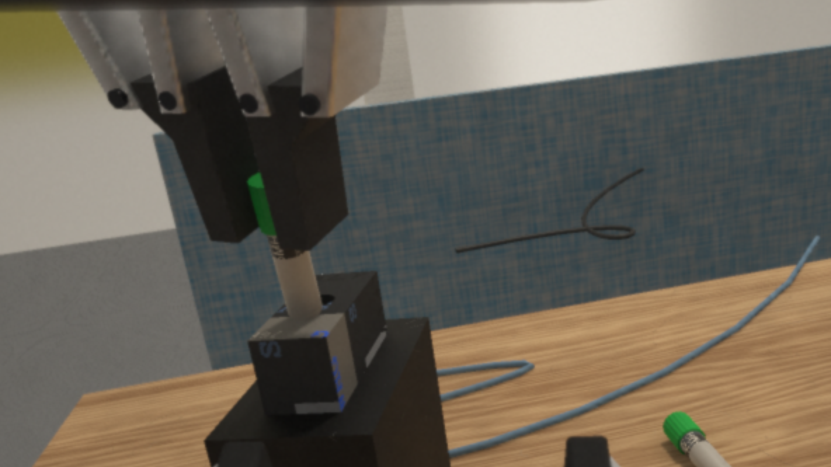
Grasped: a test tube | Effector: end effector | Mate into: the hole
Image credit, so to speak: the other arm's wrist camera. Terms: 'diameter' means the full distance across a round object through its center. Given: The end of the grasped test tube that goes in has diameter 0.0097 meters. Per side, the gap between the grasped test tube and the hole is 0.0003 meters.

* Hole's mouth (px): (318, 300)
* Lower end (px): (305, 312)
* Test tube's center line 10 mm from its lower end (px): (298, 282)
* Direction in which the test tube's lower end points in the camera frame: [0.08, 0.86, 0.51]
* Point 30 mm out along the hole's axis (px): (298, 204)
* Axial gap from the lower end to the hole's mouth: 1.1 mm
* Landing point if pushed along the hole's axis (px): (306, 315)
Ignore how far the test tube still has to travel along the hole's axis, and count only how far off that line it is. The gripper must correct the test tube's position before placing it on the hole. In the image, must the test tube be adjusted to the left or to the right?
To the right
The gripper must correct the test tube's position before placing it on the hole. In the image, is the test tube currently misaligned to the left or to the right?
To the left
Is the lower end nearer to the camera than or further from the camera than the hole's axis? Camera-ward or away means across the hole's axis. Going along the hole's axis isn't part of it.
Nearer
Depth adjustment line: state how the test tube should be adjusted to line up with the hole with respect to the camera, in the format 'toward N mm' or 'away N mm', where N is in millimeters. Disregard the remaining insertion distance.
away 10.6 mm
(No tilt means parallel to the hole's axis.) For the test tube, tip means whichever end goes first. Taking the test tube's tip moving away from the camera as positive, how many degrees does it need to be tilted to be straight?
-12°
